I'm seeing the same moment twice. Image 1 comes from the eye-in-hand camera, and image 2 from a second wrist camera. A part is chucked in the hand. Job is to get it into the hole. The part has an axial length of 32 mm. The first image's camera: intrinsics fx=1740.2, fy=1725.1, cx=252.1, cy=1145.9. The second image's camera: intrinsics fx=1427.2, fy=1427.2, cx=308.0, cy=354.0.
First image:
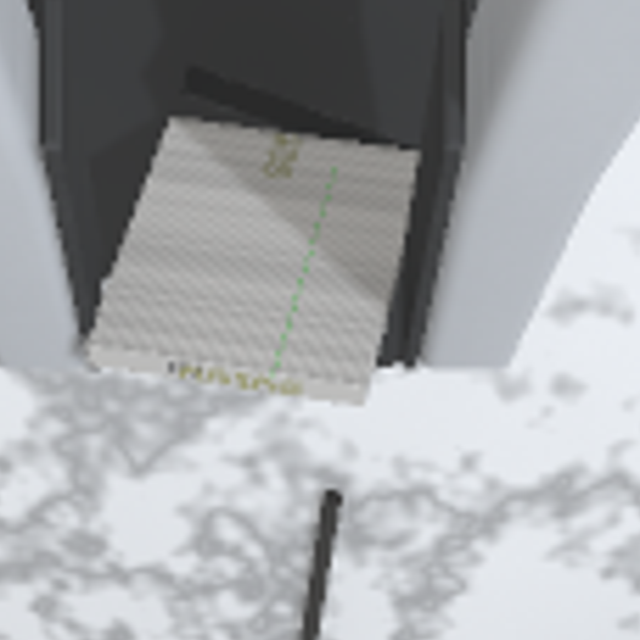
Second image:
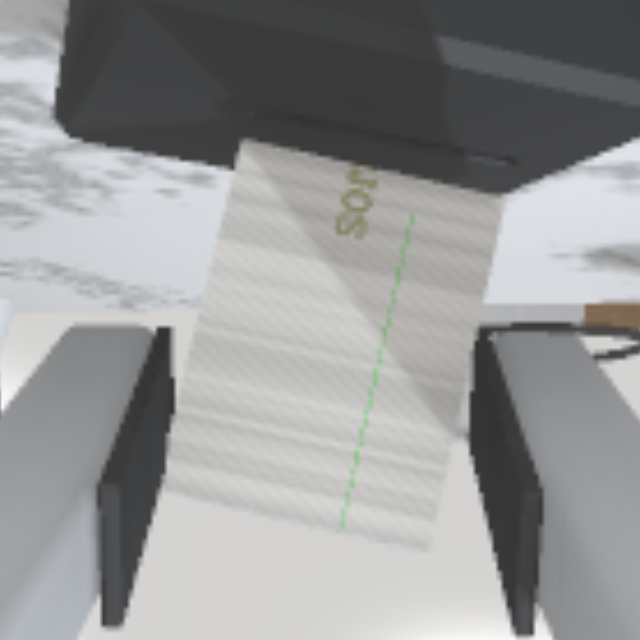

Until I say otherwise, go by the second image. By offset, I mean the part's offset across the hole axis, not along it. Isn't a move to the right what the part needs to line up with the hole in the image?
Yes

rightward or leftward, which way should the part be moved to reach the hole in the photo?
rightward

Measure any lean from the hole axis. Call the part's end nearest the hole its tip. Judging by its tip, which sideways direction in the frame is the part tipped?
Right

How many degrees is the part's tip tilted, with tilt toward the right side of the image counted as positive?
6°

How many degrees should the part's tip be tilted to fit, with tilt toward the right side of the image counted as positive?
-6°

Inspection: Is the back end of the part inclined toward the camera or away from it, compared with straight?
The back end is inclined 2° toward the camera.

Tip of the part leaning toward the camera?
No

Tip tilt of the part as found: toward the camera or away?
As found, the tip is tilted 2° away from the camera.
